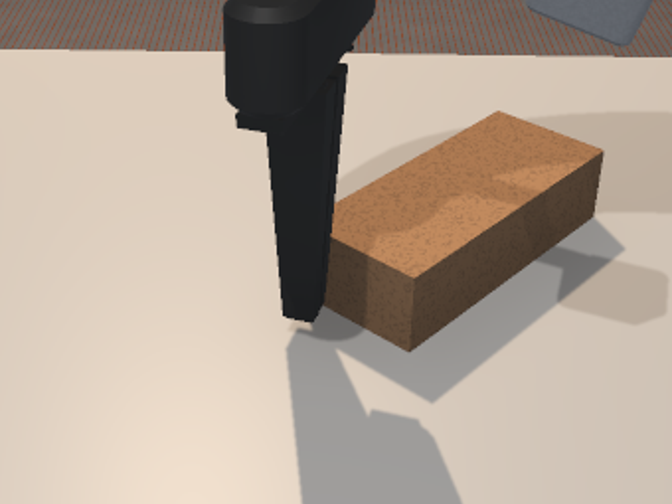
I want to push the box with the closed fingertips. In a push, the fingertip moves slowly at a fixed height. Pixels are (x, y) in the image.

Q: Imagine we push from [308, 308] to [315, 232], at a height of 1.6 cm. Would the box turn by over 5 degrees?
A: Yes.
